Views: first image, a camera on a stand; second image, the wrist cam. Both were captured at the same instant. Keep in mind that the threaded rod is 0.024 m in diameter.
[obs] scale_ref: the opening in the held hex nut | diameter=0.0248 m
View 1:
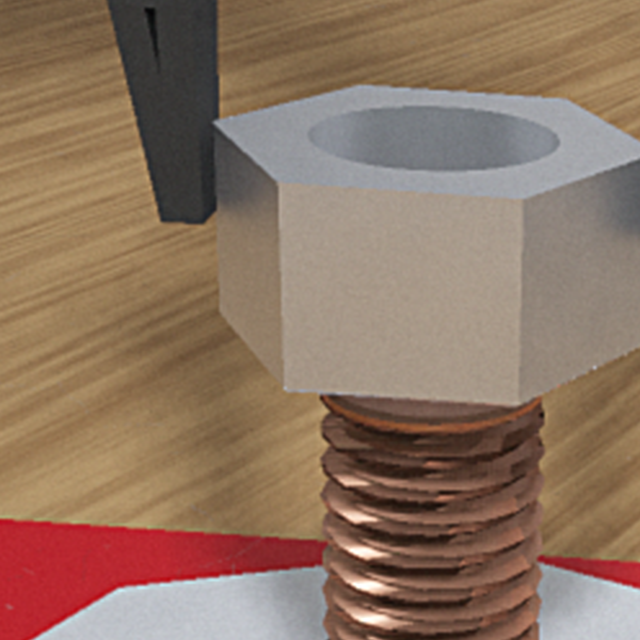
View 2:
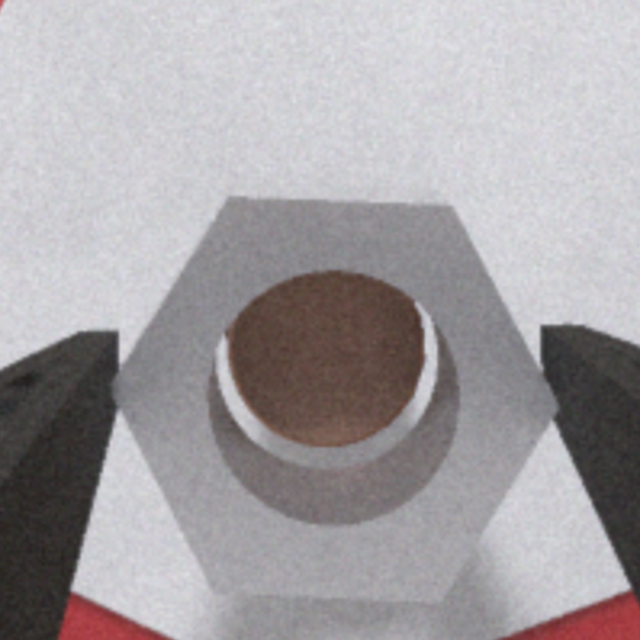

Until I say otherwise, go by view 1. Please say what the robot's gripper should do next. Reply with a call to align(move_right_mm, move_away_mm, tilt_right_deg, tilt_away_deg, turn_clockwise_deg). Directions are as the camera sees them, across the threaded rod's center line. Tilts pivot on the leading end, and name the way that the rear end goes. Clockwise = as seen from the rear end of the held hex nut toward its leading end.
align(-0.1, 0.0, 0, 0, 0)
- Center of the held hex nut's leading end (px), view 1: (434, 330)
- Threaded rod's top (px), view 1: (433, 376)
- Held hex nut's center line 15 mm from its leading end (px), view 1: (434, 189)
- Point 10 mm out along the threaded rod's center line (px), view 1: (433, 285)
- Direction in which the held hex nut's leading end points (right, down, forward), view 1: [-0.06, 0.91, 0.41]
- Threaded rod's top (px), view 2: (325, 348)
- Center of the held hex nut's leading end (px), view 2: (326, 356)
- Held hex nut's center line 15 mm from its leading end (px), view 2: (331, 385)
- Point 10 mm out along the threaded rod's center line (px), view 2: (329, 365)
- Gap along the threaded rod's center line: 5.1 mm
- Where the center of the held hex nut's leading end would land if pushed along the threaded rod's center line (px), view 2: (325, 347)
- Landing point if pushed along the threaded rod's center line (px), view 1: (434, 376)
